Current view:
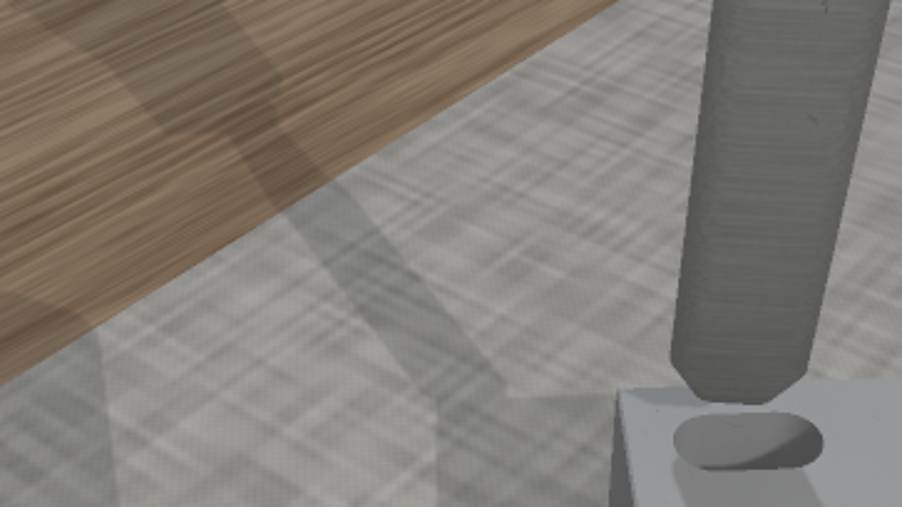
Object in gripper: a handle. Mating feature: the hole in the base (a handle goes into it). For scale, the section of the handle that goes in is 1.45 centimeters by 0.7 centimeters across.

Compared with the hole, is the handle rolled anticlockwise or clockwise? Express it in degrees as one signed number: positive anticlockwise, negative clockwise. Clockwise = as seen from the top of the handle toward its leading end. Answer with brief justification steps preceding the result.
Across its leading end, its midline runs from (692, 388) to (773, 394)
Matched to the hole, that would run from (693, 392) to (772, 390)
So it's rolled about 9° clockwise
Answer: -9
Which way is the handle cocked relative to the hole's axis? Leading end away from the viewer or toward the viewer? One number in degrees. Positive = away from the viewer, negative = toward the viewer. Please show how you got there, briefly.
If it were straight, the handle would be seen about 51° from end-on
It's seen about 53° from end-on
Its top leans 53 - 51 = 2° away from the viewer, so its leading end points toward the viewer
Answer: -2
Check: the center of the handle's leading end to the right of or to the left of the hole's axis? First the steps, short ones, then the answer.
Leading end at (733, 391), hole at (748, 440)
Gap along the axis ≈ 7.2 mm
Pushed straight in, it lands at (724, 441)
Its miss has a component of 23.0 px to the left
Scale that way ≈ 8.97 px/mm
Offset = 23.0 / 8.97 = 2.6 mm
Answer: Left
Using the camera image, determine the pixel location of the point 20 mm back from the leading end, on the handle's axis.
(762, 224)
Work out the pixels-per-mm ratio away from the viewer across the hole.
6.0
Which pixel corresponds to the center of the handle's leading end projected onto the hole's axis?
(757, 391)
